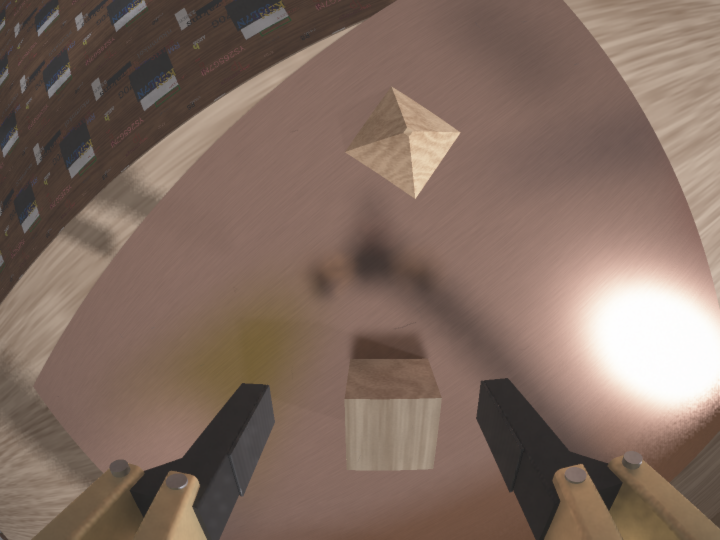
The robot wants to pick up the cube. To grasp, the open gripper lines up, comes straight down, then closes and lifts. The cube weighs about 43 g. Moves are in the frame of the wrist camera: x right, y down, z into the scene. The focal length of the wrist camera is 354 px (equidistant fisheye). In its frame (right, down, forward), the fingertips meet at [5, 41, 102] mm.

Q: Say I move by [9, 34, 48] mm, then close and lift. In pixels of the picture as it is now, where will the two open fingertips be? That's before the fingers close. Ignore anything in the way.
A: [319, 433] and [457, 429]

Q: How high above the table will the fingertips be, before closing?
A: 37 mm

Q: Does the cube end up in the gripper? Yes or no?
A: Yes
